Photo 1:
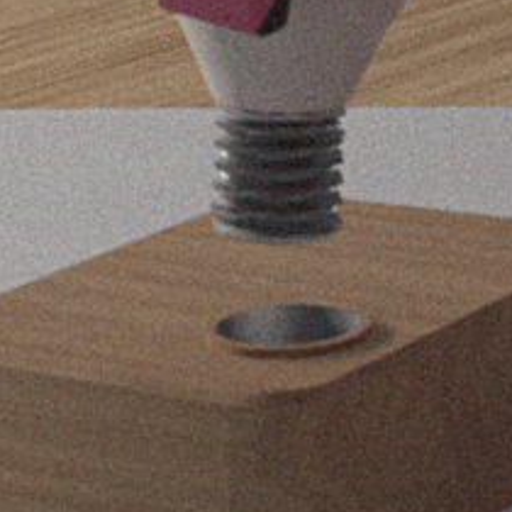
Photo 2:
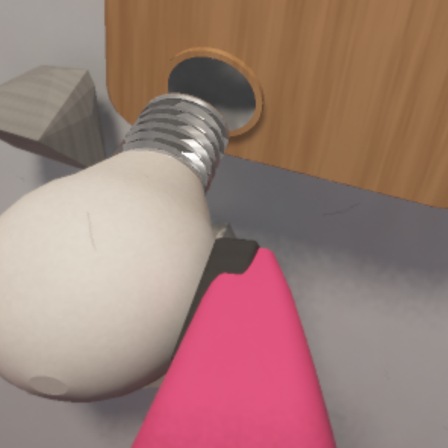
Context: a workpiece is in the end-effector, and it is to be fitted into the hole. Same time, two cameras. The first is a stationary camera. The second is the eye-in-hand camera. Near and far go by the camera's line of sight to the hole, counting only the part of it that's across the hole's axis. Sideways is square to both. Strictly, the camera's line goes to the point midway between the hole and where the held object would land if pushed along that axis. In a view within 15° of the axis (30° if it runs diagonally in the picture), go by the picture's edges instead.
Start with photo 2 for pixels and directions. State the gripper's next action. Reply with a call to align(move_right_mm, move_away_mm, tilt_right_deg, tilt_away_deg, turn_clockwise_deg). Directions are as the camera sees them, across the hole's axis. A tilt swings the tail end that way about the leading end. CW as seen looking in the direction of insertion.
align(0.5, 0.5, -5, -3, 0)
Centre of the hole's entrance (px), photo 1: [287, 324]
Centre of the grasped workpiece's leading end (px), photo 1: [276, 229]
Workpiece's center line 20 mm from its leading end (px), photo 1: [281, 75]
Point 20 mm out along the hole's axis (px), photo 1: [278, 172]
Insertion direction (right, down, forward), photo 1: [0.08, 0.97, 0.22]
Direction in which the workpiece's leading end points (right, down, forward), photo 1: [-0.01, 0.98, 0.22]
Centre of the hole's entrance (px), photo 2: [211, 95]
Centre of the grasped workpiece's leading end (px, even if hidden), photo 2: [187, 125]
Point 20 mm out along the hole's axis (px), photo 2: [173, 151]
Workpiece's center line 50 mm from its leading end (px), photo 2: [62, 360]
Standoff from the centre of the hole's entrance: 12.5 mm
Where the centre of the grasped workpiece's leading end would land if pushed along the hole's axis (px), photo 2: [210, 92]
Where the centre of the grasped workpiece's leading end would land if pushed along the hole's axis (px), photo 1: [281, 324]

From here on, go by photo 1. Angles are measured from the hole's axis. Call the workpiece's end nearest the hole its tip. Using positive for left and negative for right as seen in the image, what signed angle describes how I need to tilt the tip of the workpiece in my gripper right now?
-5°
